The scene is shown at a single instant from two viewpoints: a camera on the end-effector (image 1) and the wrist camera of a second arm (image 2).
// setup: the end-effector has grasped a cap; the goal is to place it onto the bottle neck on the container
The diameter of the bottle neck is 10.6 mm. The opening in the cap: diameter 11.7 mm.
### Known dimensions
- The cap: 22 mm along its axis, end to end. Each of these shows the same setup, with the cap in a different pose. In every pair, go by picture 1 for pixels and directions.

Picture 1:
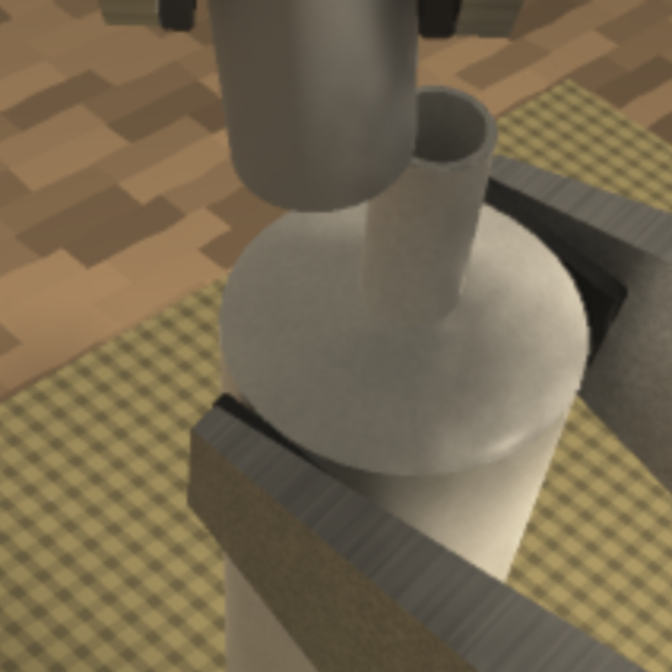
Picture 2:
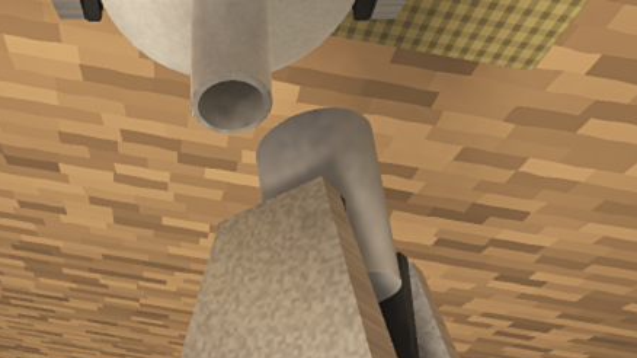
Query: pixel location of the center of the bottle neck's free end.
[437, 126]

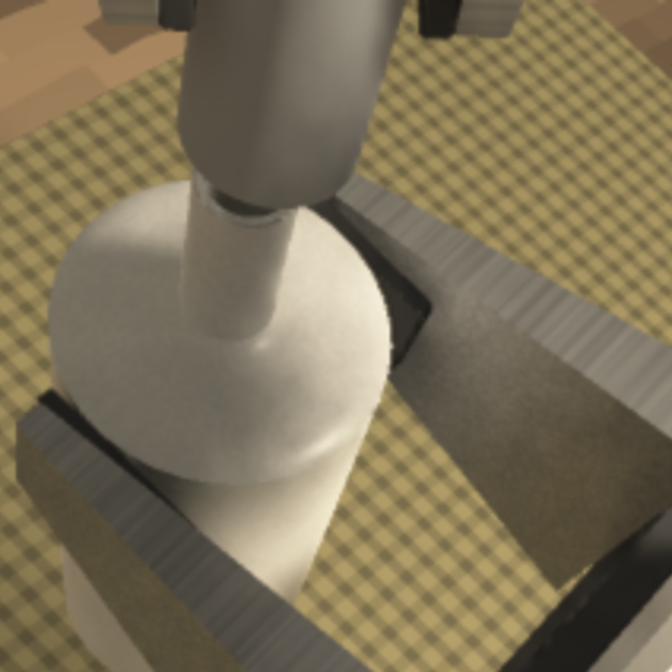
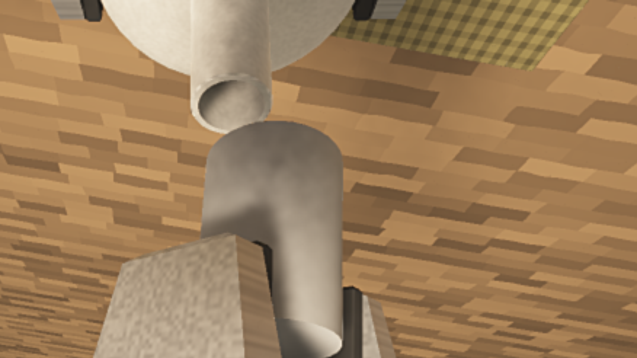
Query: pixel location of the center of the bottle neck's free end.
[247, 177]
